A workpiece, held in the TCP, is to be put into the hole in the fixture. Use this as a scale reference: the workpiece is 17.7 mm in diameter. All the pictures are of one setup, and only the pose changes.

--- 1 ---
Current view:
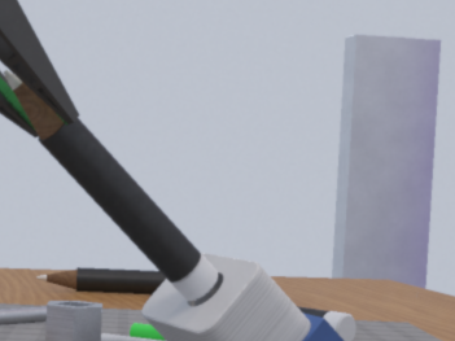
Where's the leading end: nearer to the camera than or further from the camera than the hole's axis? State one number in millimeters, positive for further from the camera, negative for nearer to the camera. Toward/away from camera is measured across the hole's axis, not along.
0.0
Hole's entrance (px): (205, 289)
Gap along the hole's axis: 1.9 mm

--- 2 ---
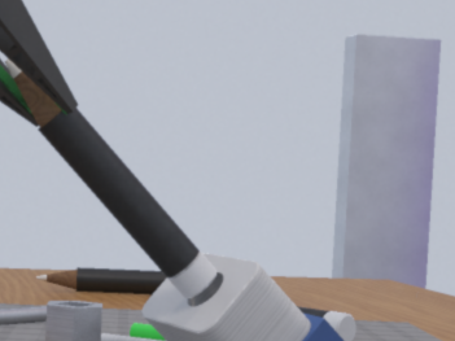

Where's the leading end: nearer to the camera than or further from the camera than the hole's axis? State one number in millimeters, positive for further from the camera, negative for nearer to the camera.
-0.1
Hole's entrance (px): (205, 289)
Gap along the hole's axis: 2.6 mm

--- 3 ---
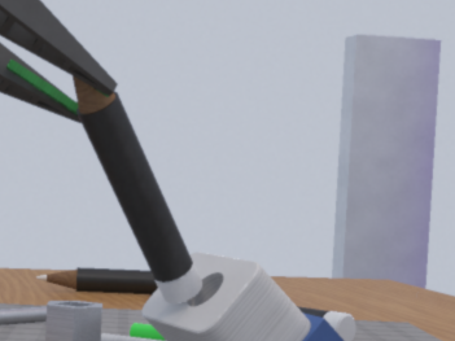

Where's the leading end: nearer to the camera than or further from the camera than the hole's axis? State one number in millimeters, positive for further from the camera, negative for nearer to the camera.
7.2
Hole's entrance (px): (205, 289)
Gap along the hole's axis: 2.5 mm

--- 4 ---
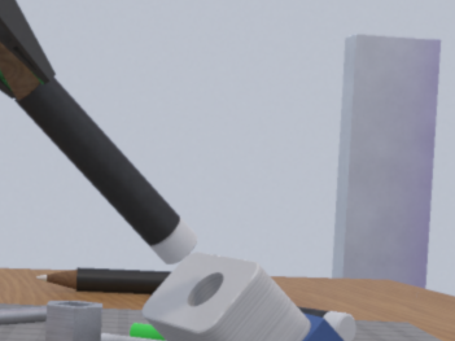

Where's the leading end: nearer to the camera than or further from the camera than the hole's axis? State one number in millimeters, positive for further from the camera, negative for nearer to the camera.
2.4
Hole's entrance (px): (205, 289)
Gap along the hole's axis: 19.0 mm

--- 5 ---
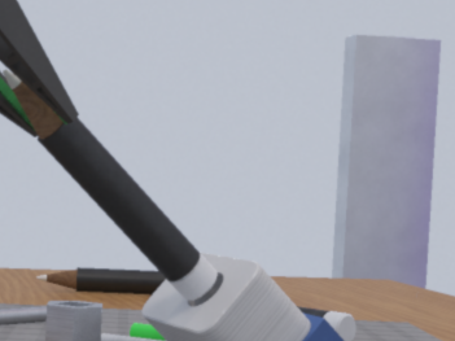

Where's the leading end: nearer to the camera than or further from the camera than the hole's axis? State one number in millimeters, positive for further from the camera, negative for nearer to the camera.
0.0
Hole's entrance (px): (205, 289)
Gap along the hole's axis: 2.3 mm

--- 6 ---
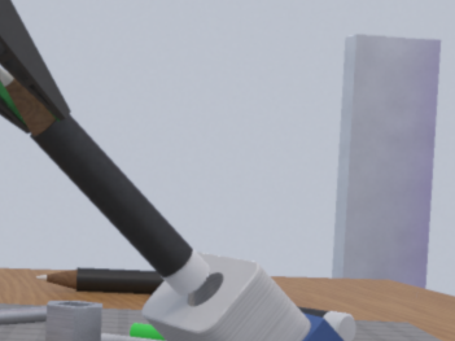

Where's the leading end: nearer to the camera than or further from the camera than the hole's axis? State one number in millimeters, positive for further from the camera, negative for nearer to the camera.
4.5
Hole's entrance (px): (205, 289)
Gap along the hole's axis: 4.0 mm

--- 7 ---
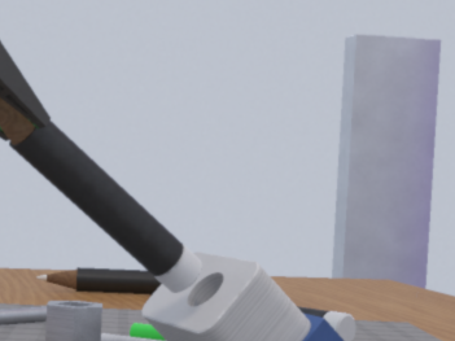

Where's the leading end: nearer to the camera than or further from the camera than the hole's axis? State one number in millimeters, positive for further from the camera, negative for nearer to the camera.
-5.2
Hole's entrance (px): (205, 289)
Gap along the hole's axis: 12.3 mm

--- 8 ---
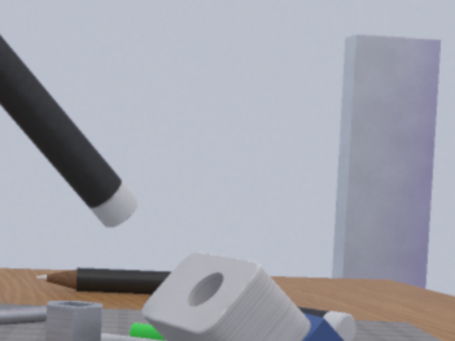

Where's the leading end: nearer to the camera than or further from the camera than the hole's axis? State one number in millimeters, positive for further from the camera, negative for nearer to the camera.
8.0
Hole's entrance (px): (205, 289)
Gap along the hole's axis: 46.7 mm
